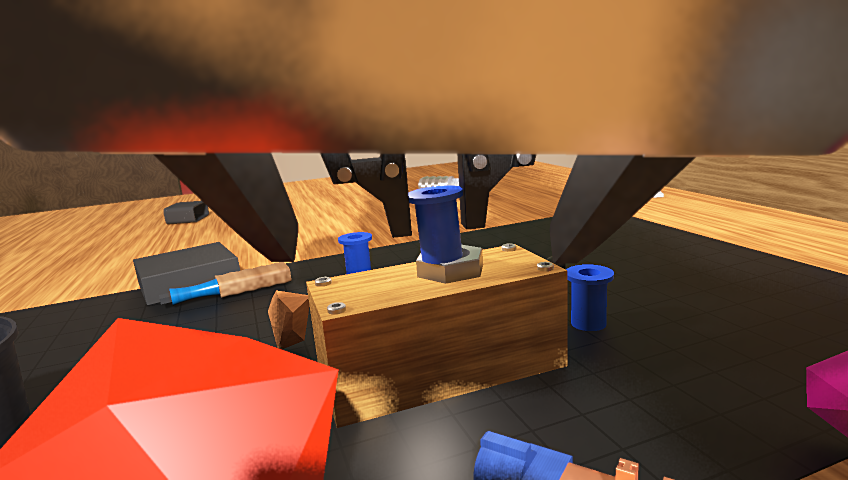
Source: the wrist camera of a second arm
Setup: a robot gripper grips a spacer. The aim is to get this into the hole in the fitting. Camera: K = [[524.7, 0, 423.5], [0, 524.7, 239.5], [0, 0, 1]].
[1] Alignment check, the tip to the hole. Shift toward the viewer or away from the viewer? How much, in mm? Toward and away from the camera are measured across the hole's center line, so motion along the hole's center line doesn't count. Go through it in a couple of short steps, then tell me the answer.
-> Tip at [442, 256], hole at [449, 253]
Gap along the axis ≈ 0.5 mm
Pushed straight in, it lands at [442, 258]
Its miss has a component of 4.4 px toward the viewer
Scale that way ≈ 0.86 px/mm
Offset = 4.4 / 0.86 = 5.1 mm
=> 5.1 mm away
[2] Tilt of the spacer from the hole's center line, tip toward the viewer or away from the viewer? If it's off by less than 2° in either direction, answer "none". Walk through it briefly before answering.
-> If it were straight, the spacer would be seen about 72° from end-on
It's seen about 72° from end-on
Its top leans 72 - 72 = 0°
=> none
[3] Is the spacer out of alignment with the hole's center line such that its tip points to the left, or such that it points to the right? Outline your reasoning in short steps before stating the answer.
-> Tip at [442, 256]
20 mm back along its center line: [435, 201]
If it were straight, that would be at [438, 201]
The difference has a component of 3.0 px to the left
At about 2.92 px/mm, that's 3.0 / 2.92 = 1.0 mm
Its top leans asin(1.0 / 20) = 3° that way, so its tip points to the right
=> right
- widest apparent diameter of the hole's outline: 40 px
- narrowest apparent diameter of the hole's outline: 12 px
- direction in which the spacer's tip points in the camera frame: [0.13, 0.95, 0.28]
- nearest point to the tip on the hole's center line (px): [449, 252]
